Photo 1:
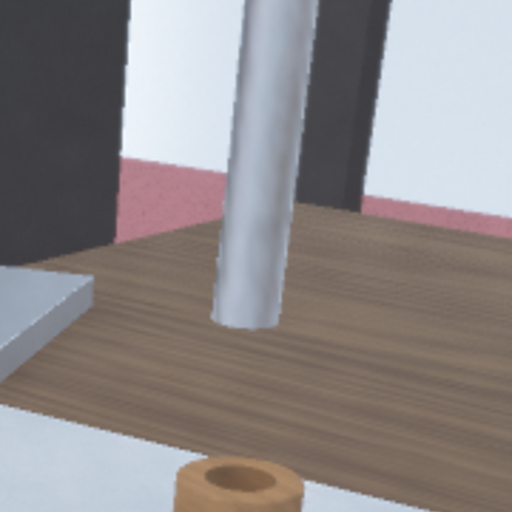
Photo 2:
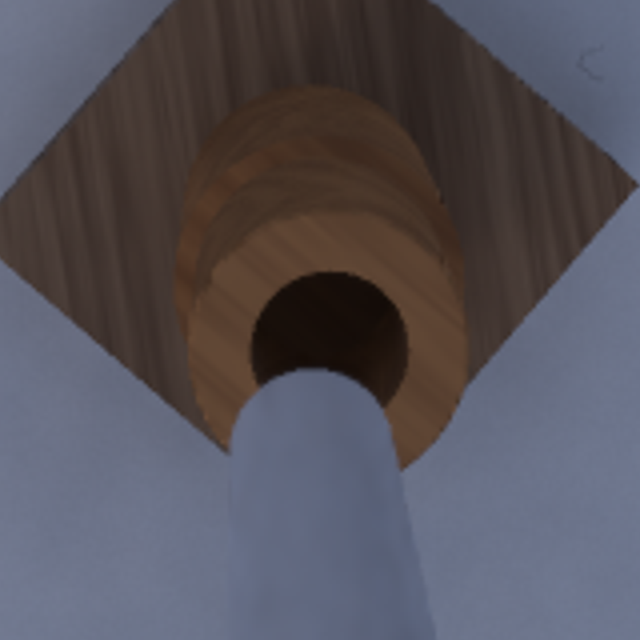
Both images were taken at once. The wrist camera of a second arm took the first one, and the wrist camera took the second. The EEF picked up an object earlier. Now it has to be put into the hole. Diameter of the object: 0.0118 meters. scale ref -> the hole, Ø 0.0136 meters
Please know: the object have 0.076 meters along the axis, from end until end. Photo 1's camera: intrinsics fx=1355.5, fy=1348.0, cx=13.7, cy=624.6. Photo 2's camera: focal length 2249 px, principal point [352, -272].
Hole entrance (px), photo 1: [240, 478]
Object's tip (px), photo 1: [245, 320]
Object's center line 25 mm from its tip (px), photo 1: [261, 176]
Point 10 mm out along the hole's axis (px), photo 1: [246, 428]
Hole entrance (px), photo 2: [329, 350]
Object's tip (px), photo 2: [311, 451]
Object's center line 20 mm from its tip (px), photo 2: [321, 547]
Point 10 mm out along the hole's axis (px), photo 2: [334, 382]
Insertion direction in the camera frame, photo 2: [-0.05, 0.02, 1.00]
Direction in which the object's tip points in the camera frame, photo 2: [-0.05, 0.02, 1.00]
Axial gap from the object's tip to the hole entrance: 30.1 mm
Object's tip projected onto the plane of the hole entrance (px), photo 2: [300, 344]
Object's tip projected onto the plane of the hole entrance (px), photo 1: [227, 475]

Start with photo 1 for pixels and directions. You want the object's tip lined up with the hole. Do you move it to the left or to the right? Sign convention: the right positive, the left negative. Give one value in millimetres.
2.5

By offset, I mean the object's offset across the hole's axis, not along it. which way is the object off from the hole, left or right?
left

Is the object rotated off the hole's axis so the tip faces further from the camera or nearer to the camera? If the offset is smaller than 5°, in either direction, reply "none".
none

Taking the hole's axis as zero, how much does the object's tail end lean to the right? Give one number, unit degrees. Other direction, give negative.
0

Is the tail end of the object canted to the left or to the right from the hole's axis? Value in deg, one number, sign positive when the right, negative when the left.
0
